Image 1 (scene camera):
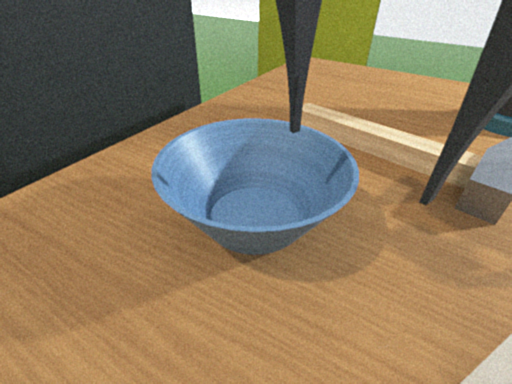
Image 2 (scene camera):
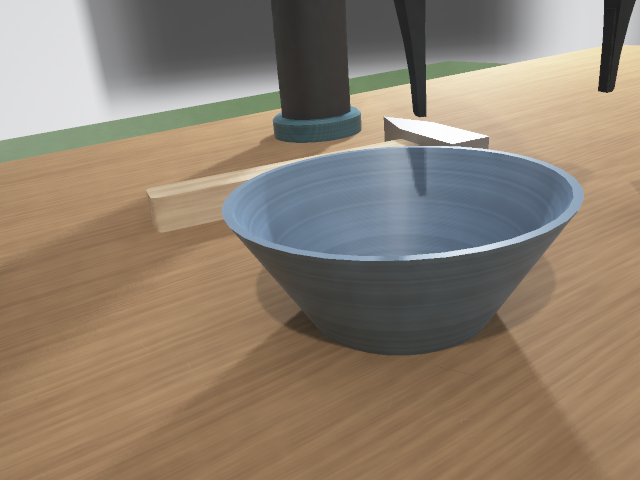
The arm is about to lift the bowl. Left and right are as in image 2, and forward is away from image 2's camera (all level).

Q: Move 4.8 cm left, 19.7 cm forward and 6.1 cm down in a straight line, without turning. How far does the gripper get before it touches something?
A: About 16.6 cm
